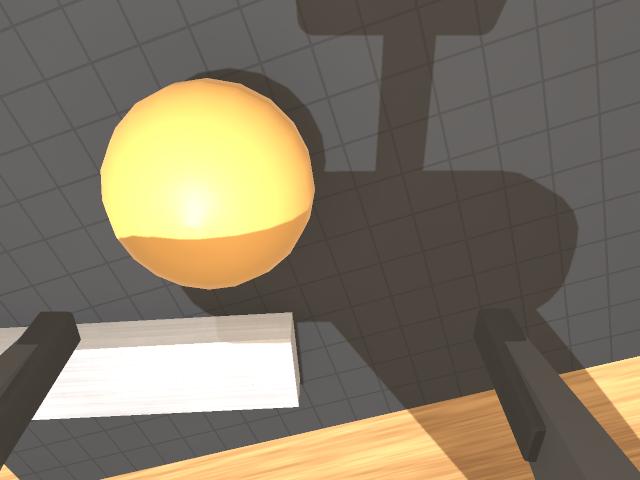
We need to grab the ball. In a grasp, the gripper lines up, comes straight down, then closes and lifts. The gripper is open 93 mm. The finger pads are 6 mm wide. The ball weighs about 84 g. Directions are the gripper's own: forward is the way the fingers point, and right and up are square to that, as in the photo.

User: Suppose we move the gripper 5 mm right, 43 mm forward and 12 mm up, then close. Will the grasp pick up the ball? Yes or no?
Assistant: No

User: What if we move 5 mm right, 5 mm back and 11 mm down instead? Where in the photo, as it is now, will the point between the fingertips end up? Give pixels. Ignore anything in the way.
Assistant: (299, 375)

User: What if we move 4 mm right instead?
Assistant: (292, 324)
